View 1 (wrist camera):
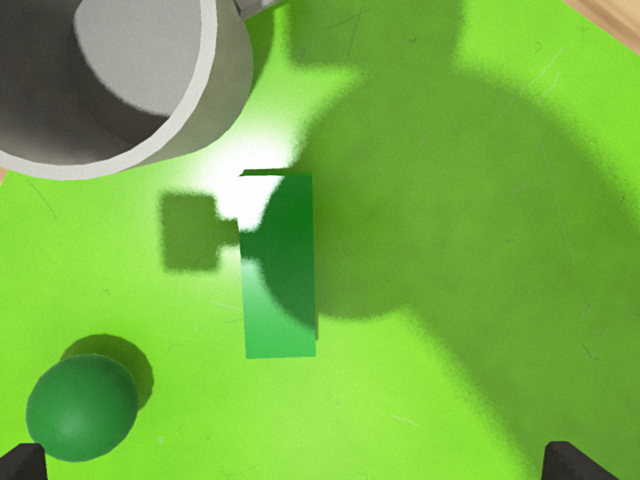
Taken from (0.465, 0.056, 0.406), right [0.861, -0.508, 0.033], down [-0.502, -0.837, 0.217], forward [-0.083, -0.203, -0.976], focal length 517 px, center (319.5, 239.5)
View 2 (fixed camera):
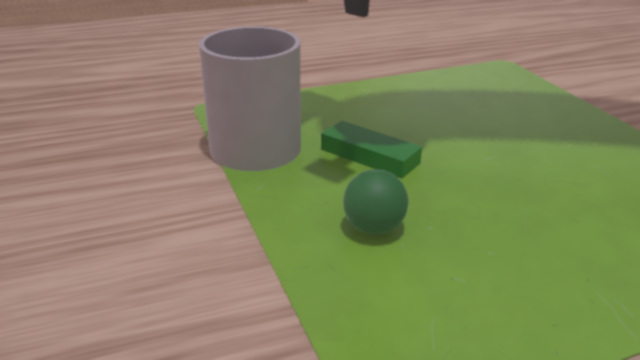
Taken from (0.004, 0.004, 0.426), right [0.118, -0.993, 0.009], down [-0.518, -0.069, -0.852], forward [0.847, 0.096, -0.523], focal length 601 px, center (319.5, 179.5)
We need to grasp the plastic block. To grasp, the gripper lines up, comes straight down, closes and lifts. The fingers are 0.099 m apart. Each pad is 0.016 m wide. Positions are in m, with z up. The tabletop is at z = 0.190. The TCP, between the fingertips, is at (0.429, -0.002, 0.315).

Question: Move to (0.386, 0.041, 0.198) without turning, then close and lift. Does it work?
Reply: No.

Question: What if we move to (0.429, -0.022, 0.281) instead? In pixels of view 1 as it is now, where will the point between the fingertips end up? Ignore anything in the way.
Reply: (338, 447)
